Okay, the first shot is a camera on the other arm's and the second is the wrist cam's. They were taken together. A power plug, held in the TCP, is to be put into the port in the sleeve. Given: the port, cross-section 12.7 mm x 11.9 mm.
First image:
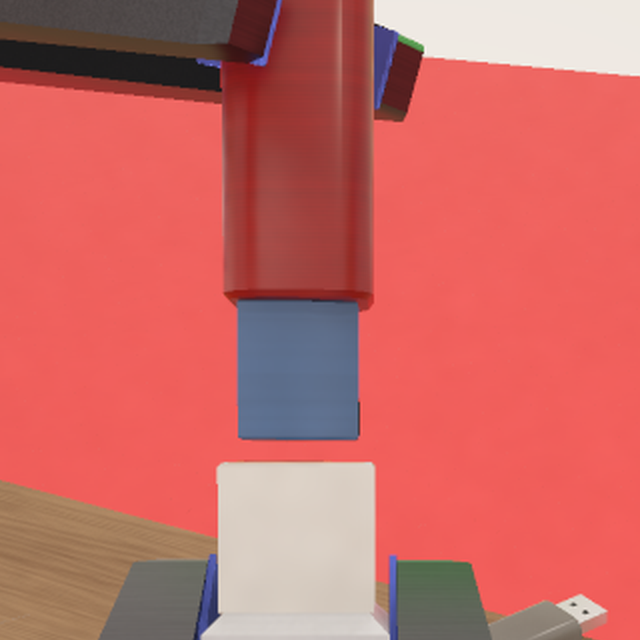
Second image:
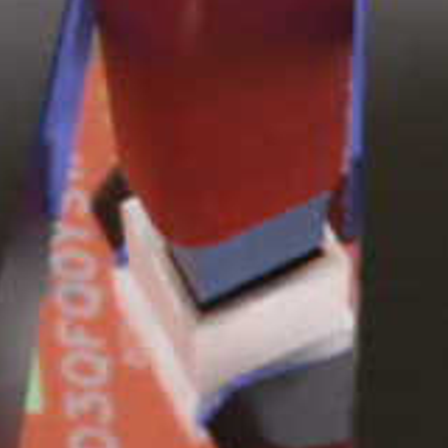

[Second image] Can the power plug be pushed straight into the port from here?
Yes. It's lined up and straight, so slide it straight in.
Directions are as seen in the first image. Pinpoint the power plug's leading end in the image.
(301, 440)
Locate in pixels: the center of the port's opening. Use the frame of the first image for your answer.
(300, 462)
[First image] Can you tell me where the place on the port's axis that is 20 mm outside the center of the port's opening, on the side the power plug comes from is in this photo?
(299, 261)
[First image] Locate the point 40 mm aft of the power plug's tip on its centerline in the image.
(300, 34)
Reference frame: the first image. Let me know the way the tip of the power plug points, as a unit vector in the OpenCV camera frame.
[0.00, 1.00, 0.08]
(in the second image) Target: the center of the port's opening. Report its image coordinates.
(234, 232)
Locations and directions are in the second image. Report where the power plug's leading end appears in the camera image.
(233, 221)
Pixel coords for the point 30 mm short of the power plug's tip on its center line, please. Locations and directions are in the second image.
(226, 57)
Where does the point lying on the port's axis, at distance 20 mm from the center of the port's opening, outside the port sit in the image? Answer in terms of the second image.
(230, 130)
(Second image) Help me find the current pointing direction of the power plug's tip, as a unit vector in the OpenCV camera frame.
[-0.01, 0.52, 0.86]
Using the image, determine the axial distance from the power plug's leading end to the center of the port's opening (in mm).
2.2 mm
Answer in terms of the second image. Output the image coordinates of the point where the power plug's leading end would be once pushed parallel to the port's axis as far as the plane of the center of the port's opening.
(233, 232)
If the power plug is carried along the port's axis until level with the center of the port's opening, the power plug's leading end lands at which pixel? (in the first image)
(301, 462)
